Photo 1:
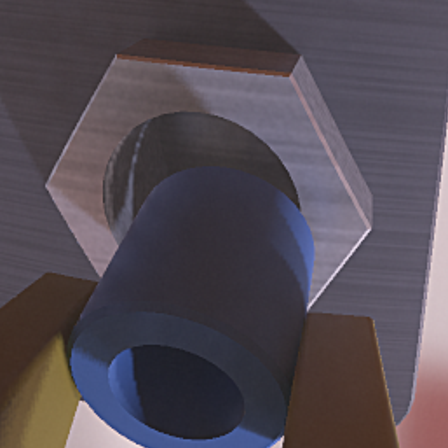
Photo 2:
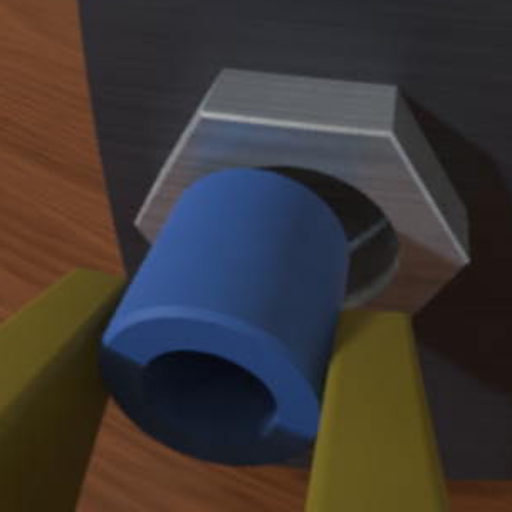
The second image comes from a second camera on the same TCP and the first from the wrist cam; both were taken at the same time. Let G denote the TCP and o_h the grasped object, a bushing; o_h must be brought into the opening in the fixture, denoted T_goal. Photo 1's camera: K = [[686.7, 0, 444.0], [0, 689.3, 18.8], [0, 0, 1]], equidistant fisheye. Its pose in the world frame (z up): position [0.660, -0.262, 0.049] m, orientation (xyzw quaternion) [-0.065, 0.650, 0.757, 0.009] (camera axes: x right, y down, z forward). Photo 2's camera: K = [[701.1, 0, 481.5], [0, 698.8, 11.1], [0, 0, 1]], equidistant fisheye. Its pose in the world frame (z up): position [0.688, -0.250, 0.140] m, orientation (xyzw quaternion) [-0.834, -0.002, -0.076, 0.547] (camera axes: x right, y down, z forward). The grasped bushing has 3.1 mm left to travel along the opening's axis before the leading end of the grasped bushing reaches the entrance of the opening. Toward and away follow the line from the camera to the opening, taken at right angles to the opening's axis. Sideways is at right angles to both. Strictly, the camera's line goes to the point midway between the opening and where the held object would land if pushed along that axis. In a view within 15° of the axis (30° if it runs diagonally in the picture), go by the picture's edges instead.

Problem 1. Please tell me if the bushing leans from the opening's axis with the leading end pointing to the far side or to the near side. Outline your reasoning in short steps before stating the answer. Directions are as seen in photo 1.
Leading end at [224, 245]
20 mm back along its center line: [182, 371]
If it were straight, that would be at [180, 350]
The difference has a component of 19.5 px to the far side
At about 8.28 px/mm, that's 19.5 / 8.28 = 2.4 mm
Its tail end leans asin(2.4 / 20) = 7° that way, so its leading end points to the near side
So: near side
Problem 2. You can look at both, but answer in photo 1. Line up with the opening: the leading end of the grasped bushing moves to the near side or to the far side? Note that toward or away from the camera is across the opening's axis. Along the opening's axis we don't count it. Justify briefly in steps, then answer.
Photo 1: leading end at [224, 245], opening at [198, 211]
Photo 2: leading end at [258, 248], opening at [296, 248]
Let g be the gap along the axis, d the offset away from photo 1's camera, and s the offset to the right in photo 1
s ≈ 4.4 mm
In photo 1 it looks 1.8 mm out along the axis: 0.49 g + 0.87 d - 0.05 s = 1.8
In photo 2 it looks 1.0 mm out along the axis: 0.7 g - 0.7 d - 0.16 s = 1.0
Solving: g = 3.0 mm, d = 0.6 mm
So: near side
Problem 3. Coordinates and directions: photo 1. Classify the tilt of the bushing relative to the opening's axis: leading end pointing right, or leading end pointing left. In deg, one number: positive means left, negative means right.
3
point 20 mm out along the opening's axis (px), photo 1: [147, 303]
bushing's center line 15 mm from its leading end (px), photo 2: [227, 339]
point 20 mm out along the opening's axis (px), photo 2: [266, 388]
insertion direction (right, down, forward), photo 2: [-0.06, -0.40, 0.91]
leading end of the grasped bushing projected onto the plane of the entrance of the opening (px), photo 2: [263, 230]
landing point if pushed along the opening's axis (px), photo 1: [230, 233]
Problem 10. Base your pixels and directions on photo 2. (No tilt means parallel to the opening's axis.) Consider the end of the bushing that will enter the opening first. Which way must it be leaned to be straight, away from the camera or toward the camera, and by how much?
Toward the camera, 7°
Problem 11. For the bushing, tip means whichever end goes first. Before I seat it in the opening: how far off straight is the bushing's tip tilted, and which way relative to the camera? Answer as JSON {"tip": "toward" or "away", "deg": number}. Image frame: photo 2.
{"tip": "away", "deg": 7}
